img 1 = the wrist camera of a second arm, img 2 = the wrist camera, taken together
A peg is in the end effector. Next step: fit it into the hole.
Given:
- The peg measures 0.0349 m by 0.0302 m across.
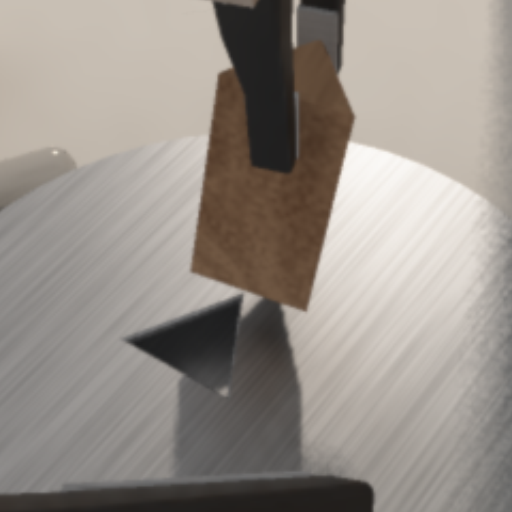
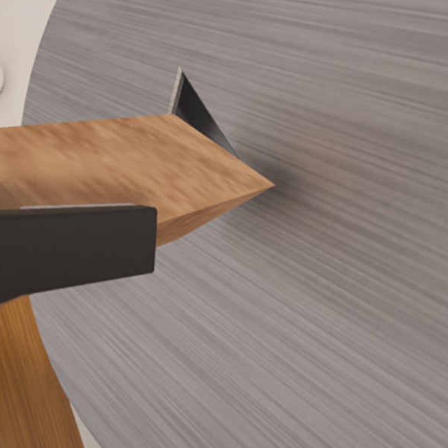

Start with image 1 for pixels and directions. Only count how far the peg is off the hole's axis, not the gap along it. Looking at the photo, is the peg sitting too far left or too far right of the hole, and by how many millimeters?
Too far right, 19.5 mm
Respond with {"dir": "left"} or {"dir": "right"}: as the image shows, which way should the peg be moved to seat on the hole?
{"dir": "left"}
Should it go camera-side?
Yes.
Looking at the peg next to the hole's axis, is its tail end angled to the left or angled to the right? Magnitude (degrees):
Right, 12 degrees
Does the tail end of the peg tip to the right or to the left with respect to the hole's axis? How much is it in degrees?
Right, 12 degrees
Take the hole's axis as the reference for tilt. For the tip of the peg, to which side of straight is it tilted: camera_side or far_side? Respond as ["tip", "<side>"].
["tip", "camera_side"]
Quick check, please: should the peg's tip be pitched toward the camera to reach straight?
No
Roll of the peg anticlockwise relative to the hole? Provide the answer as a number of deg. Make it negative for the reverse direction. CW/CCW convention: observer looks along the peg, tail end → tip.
16
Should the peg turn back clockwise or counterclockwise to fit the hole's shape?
clockwise
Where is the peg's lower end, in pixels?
x=259, y=274
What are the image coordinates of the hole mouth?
x=197, y=342
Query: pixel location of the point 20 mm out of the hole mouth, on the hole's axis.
x=191, y=296
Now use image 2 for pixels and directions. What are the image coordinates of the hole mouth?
x=187, y=136
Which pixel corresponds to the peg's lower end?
x=208, y=179
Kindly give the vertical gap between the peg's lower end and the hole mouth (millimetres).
11.0 mm
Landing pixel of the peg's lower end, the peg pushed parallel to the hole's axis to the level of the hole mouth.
x=235, y=179
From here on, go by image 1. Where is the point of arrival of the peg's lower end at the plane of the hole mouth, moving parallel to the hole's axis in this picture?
x=260, y=299
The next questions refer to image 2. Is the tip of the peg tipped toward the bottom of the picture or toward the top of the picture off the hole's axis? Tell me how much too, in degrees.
Up, 8 degrees
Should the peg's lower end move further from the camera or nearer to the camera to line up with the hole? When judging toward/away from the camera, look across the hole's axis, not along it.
Further
